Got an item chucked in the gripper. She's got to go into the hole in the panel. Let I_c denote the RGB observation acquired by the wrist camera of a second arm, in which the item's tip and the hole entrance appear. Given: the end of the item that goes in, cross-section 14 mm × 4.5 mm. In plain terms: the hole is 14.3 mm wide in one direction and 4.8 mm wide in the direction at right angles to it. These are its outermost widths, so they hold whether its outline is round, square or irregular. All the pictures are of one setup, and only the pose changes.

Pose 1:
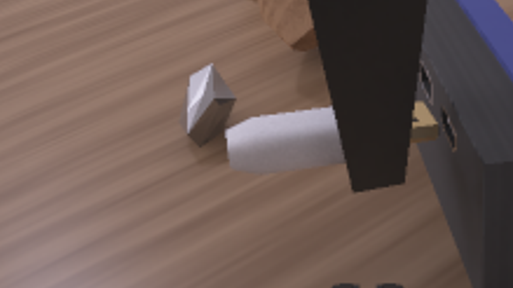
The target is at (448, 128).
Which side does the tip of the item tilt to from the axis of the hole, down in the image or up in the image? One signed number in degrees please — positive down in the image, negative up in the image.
-1
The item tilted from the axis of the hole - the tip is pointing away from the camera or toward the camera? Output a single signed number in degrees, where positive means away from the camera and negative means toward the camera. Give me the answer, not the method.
2
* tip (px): (431, 121)
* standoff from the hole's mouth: 0.38 cm

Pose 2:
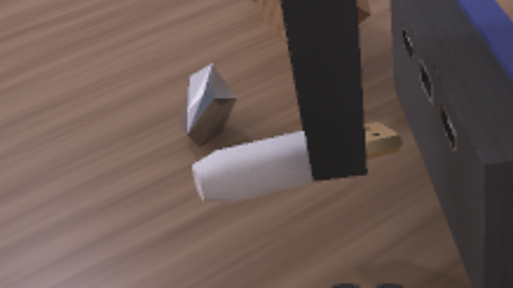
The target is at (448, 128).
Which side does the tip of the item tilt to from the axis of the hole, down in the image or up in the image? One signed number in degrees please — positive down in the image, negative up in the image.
-6
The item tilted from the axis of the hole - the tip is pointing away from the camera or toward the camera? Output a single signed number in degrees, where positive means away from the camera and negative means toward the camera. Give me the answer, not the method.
12
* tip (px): (390, 137)
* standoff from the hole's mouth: 1.23 cm

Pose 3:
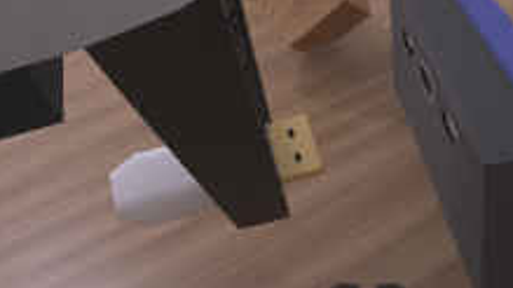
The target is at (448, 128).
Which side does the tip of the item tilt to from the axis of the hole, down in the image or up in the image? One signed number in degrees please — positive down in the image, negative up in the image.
-8
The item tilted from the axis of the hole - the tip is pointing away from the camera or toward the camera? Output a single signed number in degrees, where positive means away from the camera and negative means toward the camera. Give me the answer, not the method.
2
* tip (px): (314, 145)
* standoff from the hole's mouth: 2.96 cm

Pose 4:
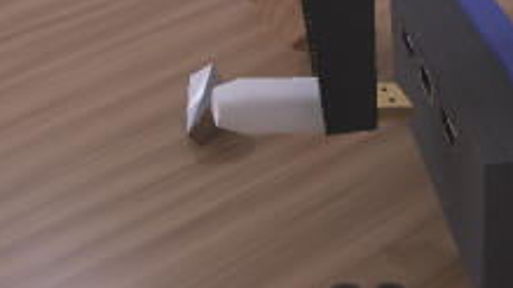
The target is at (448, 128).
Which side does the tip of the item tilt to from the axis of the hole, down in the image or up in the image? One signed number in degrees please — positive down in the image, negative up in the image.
5
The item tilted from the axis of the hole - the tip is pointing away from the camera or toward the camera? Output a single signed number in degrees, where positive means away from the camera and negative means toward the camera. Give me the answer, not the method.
12
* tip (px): (404, 103)
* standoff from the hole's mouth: 0.72 cm

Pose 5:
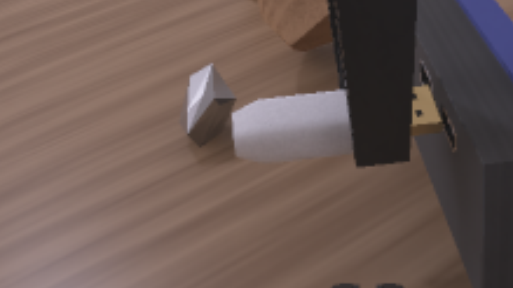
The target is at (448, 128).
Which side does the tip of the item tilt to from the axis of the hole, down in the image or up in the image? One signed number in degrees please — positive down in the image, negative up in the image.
0
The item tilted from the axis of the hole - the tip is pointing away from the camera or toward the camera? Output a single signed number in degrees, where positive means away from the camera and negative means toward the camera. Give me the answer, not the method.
0
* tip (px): (435, 111)
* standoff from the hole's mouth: 0.23 cm

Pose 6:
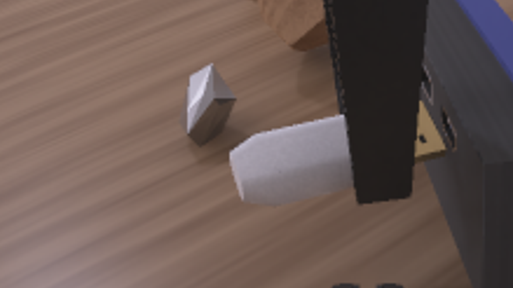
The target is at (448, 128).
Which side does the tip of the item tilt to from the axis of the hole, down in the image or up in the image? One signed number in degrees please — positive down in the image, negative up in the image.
-6
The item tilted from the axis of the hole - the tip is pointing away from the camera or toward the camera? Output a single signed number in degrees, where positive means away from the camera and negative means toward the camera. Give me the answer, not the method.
11
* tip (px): (433, 130)
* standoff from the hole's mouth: 0.34 cm

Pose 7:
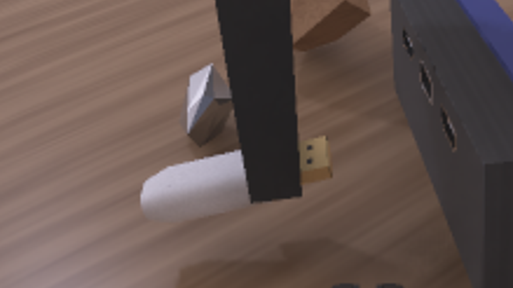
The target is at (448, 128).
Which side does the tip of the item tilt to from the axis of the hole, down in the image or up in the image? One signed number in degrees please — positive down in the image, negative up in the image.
-6
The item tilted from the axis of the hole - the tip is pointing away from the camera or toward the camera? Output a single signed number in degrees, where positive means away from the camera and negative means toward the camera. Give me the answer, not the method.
-8
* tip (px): (330, 158)
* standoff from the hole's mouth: 2.61 cm

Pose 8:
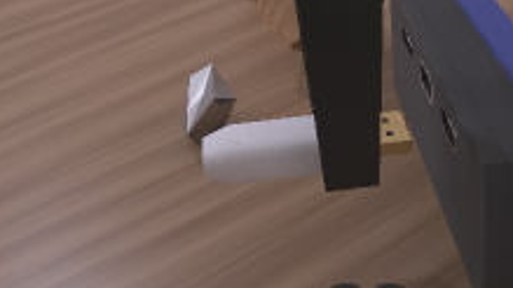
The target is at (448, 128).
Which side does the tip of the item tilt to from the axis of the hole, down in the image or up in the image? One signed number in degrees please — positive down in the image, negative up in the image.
0
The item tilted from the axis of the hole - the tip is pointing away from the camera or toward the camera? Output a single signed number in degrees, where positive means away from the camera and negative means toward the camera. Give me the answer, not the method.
0
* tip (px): (407, 133)
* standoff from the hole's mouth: 0.93 cm
